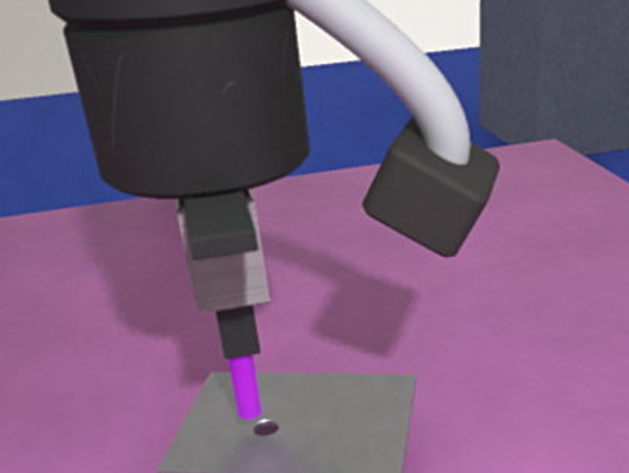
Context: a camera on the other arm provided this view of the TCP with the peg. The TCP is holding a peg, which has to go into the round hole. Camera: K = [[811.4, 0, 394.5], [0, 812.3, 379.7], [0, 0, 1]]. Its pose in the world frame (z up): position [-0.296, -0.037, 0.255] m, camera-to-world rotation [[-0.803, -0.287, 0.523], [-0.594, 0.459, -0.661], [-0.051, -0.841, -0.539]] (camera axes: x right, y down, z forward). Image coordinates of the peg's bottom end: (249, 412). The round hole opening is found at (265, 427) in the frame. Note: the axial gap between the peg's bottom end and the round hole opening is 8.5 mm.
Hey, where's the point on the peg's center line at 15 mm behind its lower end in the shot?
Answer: (244, 379)
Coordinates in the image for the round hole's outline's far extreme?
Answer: (264, 420)
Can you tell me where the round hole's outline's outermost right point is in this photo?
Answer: (278, 425)
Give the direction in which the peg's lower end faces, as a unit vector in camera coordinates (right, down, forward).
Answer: [0.04, 0.84, 0.54]
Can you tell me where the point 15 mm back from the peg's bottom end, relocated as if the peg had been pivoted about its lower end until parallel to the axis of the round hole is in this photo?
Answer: (244, 379)
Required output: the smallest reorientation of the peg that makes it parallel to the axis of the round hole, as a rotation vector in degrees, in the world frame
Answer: [0, 0, 0]
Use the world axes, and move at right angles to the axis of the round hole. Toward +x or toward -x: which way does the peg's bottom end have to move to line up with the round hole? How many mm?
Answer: 2.9 mm -x
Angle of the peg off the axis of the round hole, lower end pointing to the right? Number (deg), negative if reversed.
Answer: -0.4
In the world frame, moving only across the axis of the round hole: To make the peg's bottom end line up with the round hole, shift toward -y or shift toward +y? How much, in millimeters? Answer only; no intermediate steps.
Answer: 4.1 mm -y
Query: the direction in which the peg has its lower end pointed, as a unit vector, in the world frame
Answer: [0.00, 0.01, -1.00]
